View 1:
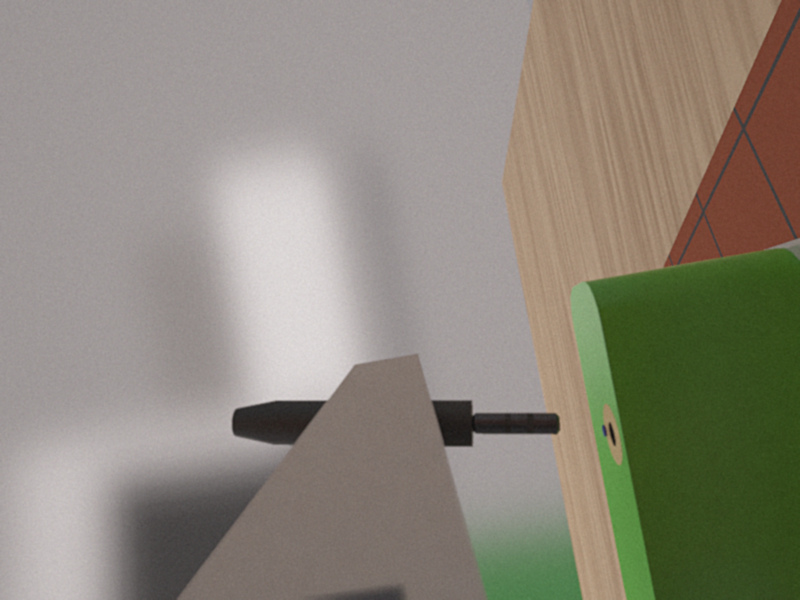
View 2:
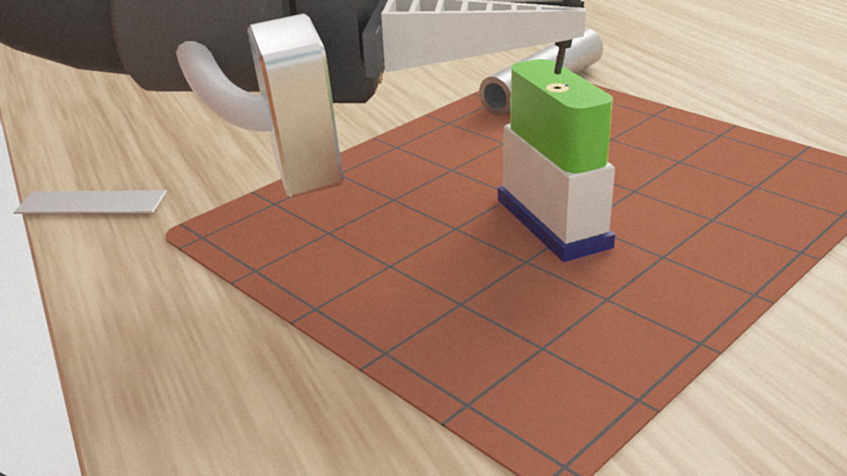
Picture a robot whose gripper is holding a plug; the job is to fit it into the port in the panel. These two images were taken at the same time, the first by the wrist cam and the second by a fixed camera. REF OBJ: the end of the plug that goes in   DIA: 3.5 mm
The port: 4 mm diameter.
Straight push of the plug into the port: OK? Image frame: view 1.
Not yet. Swing the plug's back end 9° down in the image and 3° closer to the camera, pivoting on its tip. Shift the plug 0.3 cm down in the image and 0.3 cm farther from the camera. Then push it straight in.
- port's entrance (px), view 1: (612, 434)
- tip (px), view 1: (559, 423)
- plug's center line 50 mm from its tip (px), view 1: (263, 422)
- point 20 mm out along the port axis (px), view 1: (491, 453)
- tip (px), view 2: (557, 73)
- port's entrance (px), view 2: (557, 87)
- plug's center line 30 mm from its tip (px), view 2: (569, 10)
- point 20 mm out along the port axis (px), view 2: (559, 45)
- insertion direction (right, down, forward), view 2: [0.04, 0.85, 0.53]
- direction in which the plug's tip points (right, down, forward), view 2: [-0.08, 0.78, 0.62]
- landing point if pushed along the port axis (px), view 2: (556, 91)
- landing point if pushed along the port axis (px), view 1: (612, 415)
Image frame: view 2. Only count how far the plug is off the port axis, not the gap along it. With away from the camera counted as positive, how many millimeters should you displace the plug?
4 mm
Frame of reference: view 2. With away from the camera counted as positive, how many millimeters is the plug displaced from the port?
-4 mm
